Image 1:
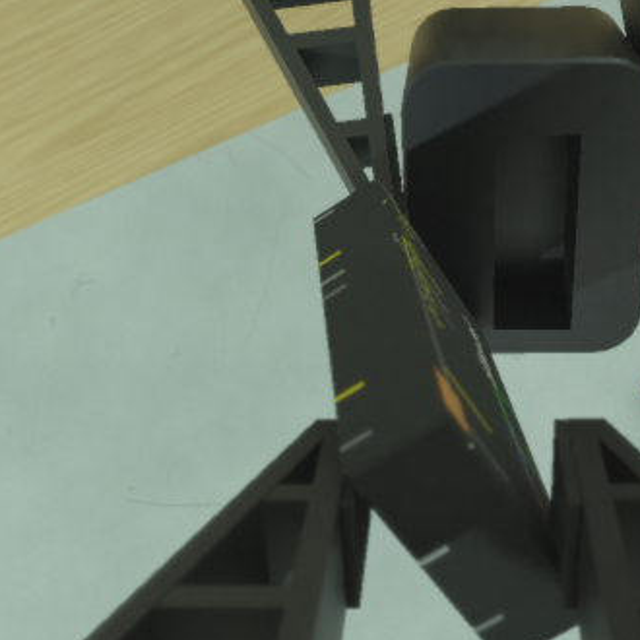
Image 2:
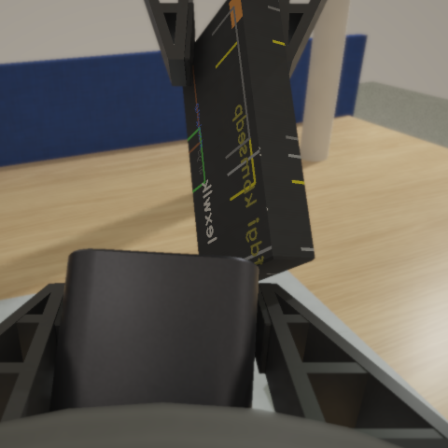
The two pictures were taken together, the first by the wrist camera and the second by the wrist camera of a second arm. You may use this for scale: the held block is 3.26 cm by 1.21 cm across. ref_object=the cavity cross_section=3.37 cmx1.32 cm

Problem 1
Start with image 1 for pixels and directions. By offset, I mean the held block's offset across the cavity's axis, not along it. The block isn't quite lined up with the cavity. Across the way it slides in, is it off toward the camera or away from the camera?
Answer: away

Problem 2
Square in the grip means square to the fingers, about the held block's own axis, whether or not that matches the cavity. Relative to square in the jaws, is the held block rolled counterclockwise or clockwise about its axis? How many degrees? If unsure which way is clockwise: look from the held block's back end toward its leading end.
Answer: 30 degrees counterclockwise

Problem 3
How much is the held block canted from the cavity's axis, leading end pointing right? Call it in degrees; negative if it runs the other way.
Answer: -9

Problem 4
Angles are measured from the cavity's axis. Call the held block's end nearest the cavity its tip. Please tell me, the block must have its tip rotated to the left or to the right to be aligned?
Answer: To the right.

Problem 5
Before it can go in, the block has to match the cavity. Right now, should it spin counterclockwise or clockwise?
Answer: clockwise

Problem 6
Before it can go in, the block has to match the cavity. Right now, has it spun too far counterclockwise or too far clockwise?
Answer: counterclockwise

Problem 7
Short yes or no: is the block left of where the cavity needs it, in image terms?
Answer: Yes

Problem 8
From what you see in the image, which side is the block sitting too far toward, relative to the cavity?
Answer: The left

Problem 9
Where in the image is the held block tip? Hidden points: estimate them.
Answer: (400, 275)

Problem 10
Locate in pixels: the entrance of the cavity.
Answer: (535, 237)

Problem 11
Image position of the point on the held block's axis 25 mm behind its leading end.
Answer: (420, 346)

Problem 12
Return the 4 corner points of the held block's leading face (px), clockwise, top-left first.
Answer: (317, 218), (376, 180), (477, 329), (422, 362)

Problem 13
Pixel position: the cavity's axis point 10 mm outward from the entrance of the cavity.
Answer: (539, 261)

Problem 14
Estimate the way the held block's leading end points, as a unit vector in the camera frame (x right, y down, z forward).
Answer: [-0.14, -0.48, 0.86]

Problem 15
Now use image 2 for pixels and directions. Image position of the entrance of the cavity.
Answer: (165, 280)

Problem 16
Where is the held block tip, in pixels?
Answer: (253, 276)

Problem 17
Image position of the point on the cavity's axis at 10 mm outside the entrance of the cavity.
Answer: (168, 241)

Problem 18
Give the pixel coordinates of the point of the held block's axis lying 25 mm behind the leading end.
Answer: (242, 184)

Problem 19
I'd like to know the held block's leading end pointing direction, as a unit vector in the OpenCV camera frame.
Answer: [0.08, 0.98, -0.20]

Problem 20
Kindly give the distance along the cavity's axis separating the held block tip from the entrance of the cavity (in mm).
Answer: 4

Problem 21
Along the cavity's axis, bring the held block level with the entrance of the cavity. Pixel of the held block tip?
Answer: (252, 290)

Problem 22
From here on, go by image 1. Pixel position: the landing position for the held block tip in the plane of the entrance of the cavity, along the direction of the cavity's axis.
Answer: (401, 266)
